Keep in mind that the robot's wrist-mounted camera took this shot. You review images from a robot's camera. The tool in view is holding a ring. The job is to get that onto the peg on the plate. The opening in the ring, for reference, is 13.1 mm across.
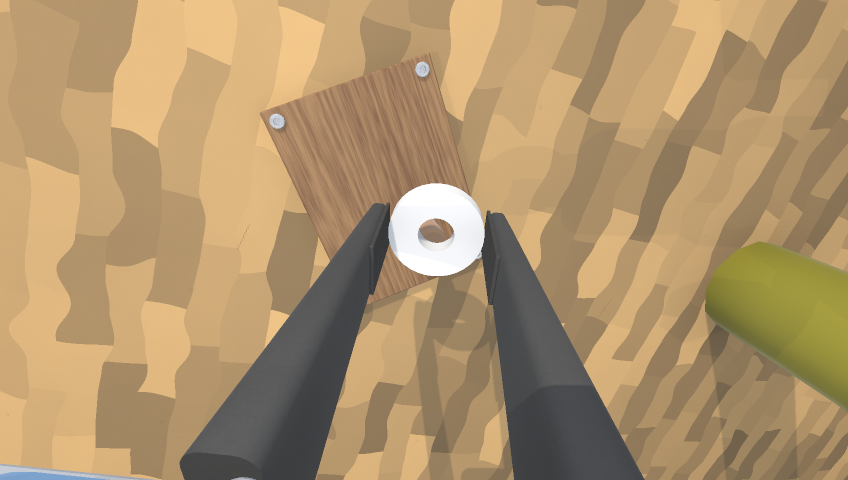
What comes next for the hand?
Swing the ring's back end 15 degrees to the right and 6 degrees toward the top of the picture, pivoting on its leading end. Move the ring 1 mm to the right and 10 mm toward the bottom of the picture. Then slide it straight on.
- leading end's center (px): [436, 227]
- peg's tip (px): [432, 243]
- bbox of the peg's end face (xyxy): [421, 231, 444, 254]
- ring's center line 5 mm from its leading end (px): [436, 233]
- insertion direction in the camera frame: [-0.20, -0.35, 0.91]
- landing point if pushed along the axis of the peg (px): [431, 219]
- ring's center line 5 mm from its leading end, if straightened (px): [439, 231]
